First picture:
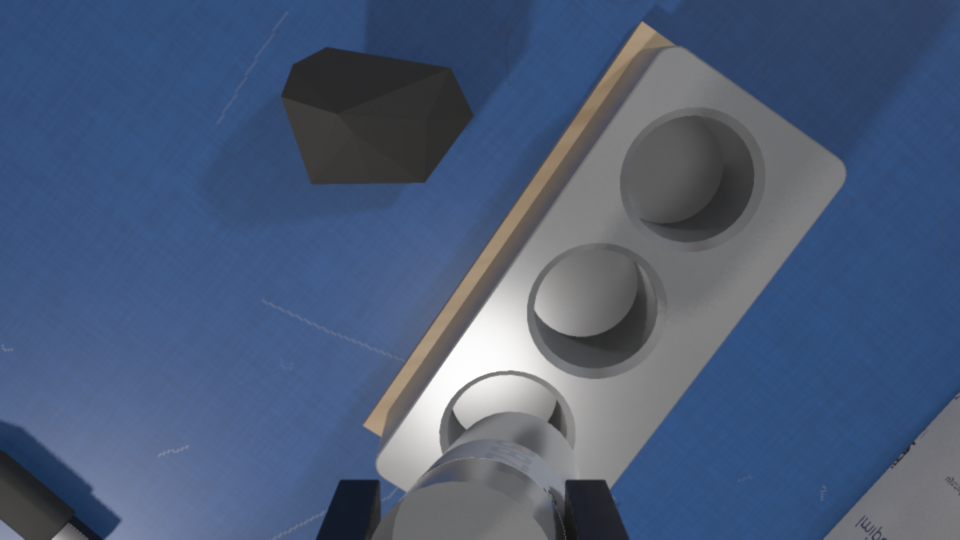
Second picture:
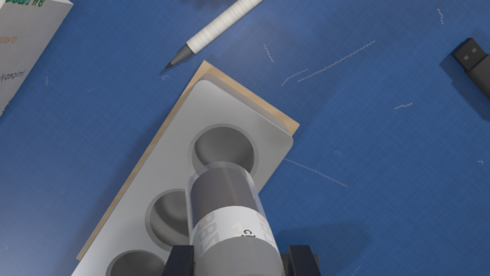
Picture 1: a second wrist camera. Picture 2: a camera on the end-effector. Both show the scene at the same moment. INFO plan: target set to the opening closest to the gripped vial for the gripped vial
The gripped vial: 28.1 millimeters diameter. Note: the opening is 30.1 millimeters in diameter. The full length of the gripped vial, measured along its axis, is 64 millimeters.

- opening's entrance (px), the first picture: x=507, y=435
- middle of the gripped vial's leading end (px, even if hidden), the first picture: x=513, y=476
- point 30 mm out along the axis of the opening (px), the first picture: x=512, y=490
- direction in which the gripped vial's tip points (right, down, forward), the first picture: [0.16, 0.01, 0.99]
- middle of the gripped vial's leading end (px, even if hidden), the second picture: x=219, y=190
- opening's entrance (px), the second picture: x=222, y=158
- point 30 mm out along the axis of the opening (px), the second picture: x=220, y=178
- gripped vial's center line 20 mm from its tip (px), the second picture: x=226, y=219
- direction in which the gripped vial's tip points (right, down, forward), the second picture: [-0.16, -0.42, 0.89]
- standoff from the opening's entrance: 32.7 mm
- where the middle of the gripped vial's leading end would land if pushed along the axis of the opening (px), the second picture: x=223, y=167
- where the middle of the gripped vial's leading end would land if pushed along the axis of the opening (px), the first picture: x=507, y=417

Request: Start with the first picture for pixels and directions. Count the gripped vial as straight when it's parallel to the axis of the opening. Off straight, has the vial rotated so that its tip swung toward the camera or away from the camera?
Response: Away from the camera

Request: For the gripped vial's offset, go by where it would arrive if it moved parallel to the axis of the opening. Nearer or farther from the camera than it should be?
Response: nearer

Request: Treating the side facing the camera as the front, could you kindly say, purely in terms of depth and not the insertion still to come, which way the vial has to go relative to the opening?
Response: Toward the back

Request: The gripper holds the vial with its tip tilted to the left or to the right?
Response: The tip is tilted to the right.

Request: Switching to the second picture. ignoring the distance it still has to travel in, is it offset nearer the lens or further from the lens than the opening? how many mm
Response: further from the lens, 4.5 mm

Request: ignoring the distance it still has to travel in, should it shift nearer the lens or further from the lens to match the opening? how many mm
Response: nearer the lens, 4.5 mm
